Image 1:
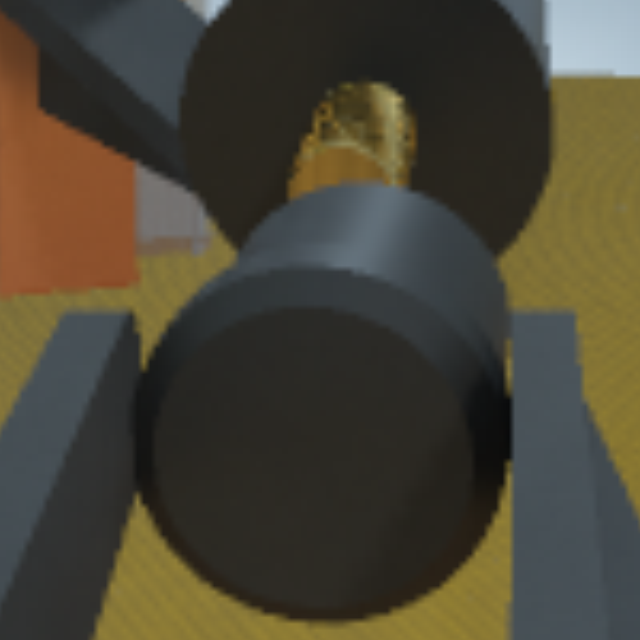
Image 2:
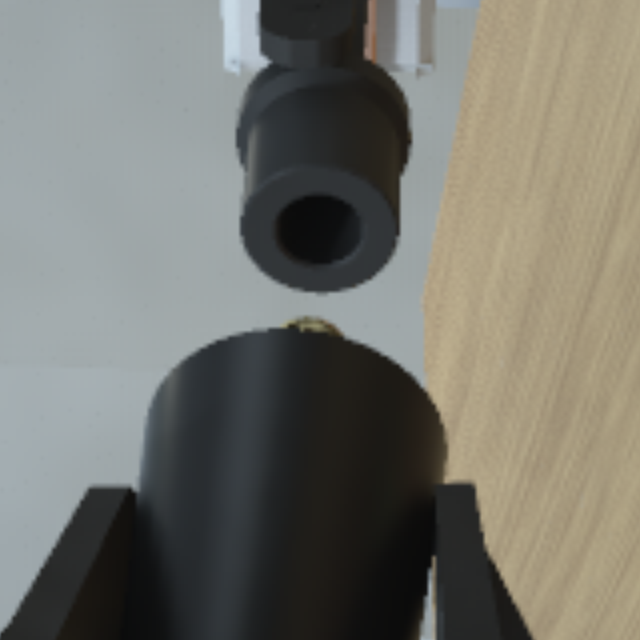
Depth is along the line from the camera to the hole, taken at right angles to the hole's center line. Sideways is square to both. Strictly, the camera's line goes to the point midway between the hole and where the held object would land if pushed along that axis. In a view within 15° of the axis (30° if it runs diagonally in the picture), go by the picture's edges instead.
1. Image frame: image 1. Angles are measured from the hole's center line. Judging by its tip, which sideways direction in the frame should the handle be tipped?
Left
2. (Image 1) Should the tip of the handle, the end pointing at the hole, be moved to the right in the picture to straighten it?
No
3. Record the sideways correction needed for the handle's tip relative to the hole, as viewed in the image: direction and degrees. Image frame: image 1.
Left, 2°
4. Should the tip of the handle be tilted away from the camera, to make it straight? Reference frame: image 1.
No
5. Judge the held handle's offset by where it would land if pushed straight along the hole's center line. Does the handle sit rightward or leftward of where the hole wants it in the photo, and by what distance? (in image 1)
Leftward, 5 mm
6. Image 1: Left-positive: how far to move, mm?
-5 mm
